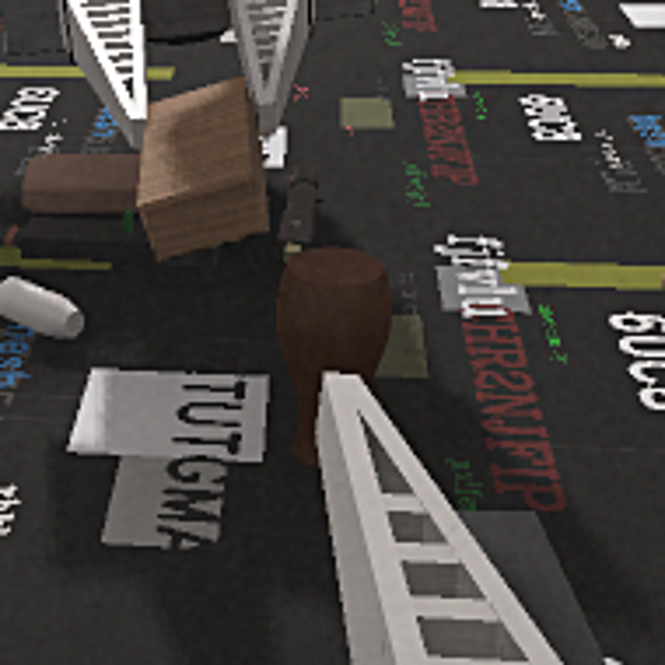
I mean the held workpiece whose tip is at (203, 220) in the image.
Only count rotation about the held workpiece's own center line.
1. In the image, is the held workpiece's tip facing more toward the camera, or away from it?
toward
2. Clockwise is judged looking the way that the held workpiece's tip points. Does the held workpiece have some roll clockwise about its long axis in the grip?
yes
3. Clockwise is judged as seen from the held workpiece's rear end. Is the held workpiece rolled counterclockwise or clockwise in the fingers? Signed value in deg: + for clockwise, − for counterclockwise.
12
